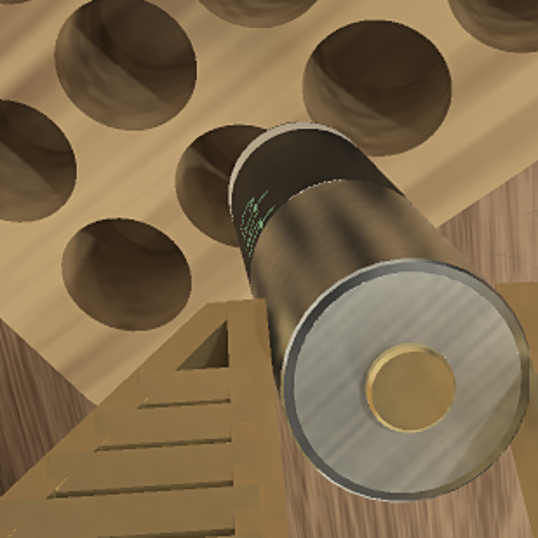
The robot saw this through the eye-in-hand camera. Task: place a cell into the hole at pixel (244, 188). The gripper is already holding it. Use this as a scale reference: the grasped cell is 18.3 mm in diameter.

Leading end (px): (300, 192)
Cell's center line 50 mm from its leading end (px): (371, 317)
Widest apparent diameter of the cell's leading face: 144 px
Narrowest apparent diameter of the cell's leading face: 140 px
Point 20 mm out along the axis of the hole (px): (219, 265)
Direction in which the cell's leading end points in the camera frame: [-0.09, -0.15, 0.99]
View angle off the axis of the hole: 30°
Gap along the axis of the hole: 12.4 mm
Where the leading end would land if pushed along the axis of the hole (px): (310, 148)
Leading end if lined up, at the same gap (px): (229, 234)
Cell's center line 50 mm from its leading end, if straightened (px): (239, 467)
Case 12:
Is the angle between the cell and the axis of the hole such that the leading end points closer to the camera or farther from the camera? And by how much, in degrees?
Farther, 20°
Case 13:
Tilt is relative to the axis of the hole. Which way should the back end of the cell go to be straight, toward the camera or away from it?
Away from the camera, by 20°.
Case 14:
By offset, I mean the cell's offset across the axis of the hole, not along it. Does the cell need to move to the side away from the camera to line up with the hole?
Yes
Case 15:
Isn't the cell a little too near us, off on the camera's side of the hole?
Yes
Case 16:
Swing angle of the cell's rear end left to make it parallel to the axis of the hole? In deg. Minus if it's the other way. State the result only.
8
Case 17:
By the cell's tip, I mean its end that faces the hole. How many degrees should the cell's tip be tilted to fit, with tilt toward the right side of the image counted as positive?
8°
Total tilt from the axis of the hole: 21°
